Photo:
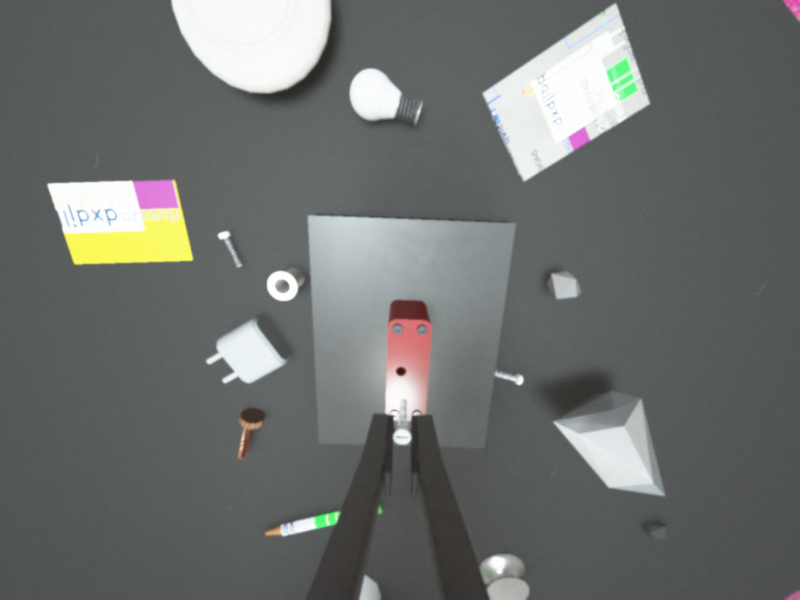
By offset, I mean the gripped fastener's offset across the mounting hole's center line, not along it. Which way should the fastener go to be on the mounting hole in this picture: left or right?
left
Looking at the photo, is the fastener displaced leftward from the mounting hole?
No
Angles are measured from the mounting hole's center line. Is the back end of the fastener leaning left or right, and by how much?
Left, 2°
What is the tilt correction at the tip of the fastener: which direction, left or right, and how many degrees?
Left, 2°
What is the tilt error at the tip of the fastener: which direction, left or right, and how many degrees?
Right, 2°
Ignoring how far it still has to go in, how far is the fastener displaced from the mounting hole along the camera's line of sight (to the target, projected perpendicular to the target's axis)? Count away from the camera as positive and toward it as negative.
-4.1 mm
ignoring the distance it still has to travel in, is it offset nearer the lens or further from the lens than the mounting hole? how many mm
nearer the lens, 4.1 mm
